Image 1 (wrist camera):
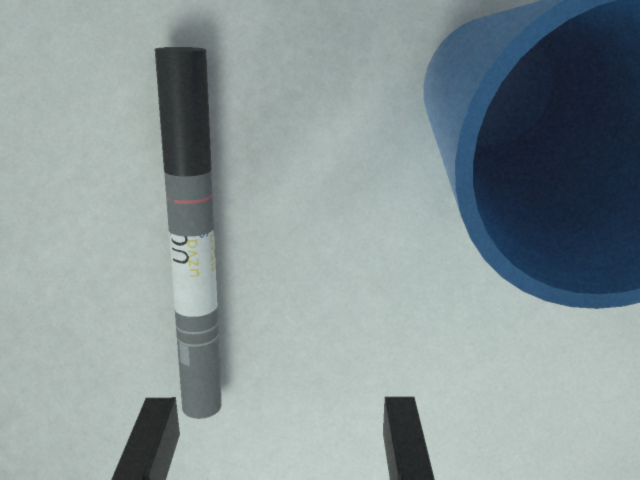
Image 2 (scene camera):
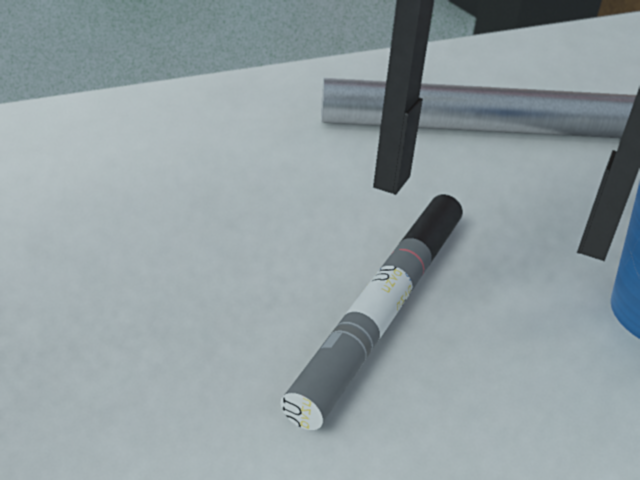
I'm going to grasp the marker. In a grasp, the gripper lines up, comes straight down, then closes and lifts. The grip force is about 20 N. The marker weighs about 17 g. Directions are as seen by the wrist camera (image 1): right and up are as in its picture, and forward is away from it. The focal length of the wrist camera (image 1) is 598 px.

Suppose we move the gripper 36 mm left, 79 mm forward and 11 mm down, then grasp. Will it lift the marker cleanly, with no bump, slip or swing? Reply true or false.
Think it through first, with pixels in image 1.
Open fingertips: [136, 384] and [275, 384]
Their height above the table: 5 mm
Way in: clear.
The fingers overlap it by 11 mm from their tips.
Width at the pads: 15 mm
Once gripped, the pads press on it head-on.
Weight: about 17 g
Center of mass: [192, 248], 62 mm horizontally from the middle of where it's gripped
The pads can hold that.
Answer: true

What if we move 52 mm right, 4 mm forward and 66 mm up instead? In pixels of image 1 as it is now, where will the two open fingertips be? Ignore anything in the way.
[364, 178] and [564, 178]

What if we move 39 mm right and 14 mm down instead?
[319, 467] and [524, 466]

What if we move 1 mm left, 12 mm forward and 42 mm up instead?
[185, 261] and [376, 261]
